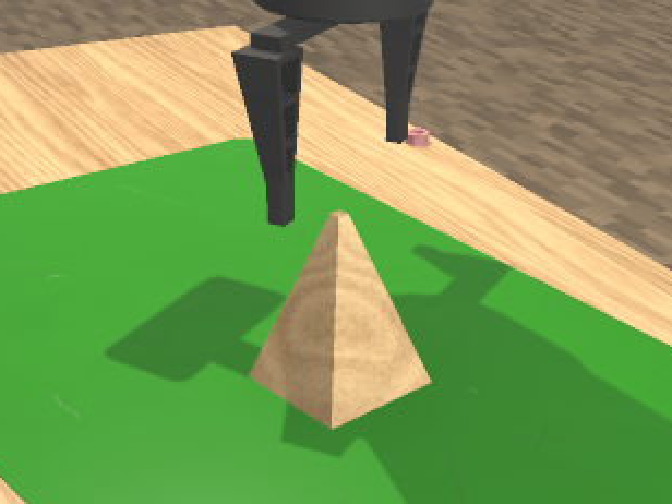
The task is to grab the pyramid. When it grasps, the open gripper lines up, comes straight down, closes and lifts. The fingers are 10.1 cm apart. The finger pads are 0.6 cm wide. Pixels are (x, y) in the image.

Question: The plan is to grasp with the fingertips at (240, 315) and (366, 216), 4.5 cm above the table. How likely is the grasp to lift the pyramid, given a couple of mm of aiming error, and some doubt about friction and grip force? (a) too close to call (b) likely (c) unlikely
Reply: c
